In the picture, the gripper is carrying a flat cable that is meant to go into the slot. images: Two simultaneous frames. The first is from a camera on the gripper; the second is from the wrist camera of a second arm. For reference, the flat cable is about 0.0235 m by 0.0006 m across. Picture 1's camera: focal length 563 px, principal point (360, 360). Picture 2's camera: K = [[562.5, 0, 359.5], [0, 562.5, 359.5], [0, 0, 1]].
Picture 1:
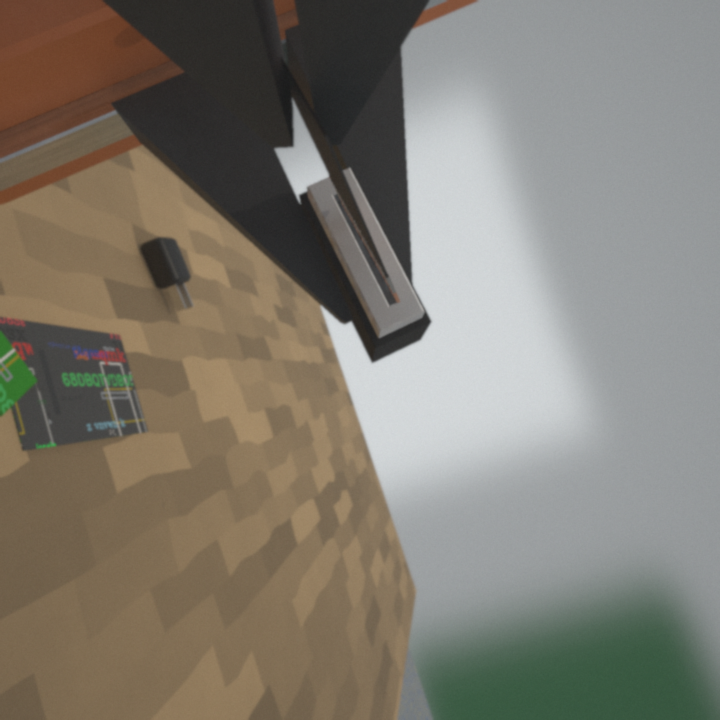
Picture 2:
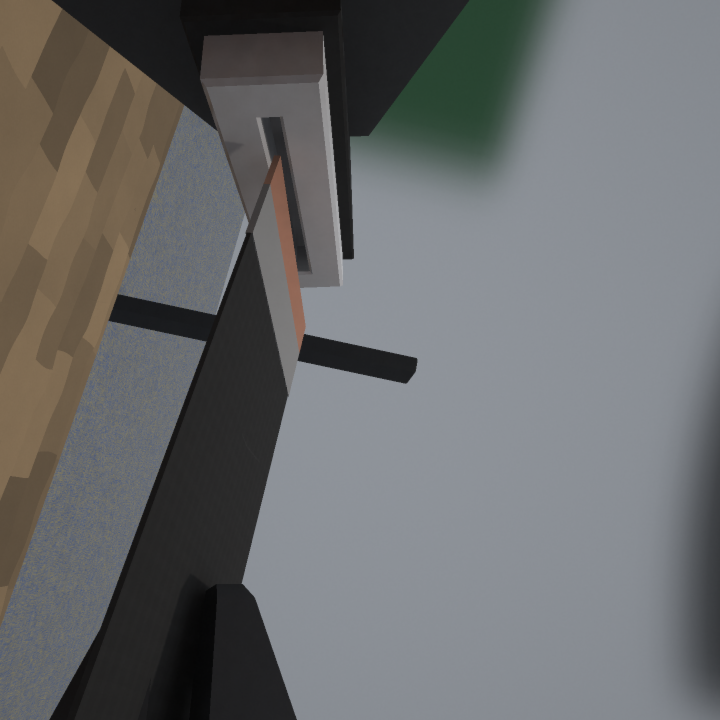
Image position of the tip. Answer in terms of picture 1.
(370, 251)

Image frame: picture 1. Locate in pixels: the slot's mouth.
(364, 247)

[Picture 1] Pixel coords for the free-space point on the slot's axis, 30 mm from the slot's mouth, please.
(368, 169)

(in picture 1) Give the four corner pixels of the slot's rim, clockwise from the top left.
(333, 194), (340, 191), (396, 301), (389, 305)

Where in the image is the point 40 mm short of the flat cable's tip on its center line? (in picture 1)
(295, 89)

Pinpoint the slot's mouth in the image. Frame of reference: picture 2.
(290, 211)

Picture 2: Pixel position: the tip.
(292, 254)

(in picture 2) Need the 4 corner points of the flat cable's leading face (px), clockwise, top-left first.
(274, 159), (281, 159), (305, 324), (300, 323)

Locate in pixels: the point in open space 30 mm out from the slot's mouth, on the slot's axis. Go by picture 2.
(285, 513)

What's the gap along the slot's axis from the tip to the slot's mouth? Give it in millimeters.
3.6 mm

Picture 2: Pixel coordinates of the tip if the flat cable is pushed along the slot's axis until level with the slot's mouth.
(292, 226)

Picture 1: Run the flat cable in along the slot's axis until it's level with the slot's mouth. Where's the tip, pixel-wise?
(370, 258)

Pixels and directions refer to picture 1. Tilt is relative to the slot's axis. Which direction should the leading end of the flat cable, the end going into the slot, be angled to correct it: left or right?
left

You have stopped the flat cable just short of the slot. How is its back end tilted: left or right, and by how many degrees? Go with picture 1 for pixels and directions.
Left, 14.9°

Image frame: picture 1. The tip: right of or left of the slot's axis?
Right

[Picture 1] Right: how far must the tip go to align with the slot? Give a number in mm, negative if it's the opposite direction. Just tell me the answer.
-1.2

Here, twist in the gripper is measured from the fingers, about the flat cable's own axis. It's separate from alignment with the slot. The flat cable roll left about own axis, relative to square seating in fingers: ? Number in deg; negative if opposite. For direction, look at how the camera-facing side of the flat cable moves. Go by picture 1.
-23.3

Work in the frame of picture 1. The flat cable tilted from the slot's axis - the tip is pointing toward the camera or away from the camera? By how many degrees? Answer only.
Toward, 7.7°

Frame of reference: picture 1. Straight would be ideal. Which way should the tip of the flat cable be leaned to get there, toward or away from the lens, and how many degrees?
Away from the lens, 7.7°

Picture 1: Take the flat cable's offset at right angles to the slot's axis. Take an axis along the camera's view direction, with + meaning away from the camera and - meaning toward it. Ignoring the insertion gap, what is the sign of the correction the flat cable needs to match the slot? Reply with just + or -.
+

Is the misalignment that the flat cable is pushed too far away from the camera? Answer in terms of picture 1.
No

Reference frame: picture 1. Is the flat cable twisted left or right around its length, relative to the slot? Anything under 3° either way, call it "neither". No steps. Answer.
neither
